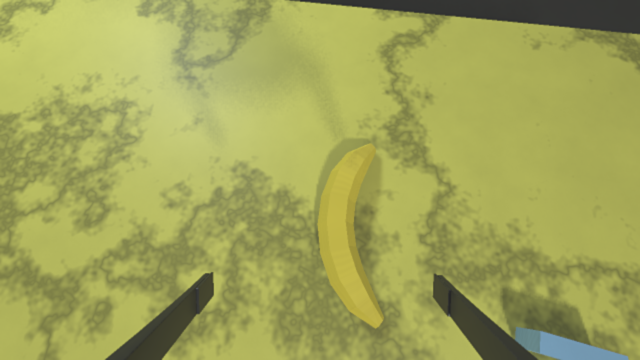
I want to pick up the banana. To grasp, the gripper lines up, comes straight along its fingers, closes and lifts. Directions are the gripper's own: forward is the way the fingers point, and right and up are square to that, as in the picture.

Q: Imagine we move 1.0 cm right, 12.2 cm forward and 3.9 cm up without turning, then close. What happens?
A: The fingers miss it, and close on air.

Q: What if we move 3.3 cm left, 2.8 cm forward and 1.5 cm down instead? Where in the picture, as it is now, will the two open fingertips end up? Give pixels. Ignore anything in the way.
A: [174, 287] and [357, 288]

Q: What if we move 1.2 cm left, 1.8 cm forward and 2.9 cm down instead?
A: [204, 320] and [397, 322]
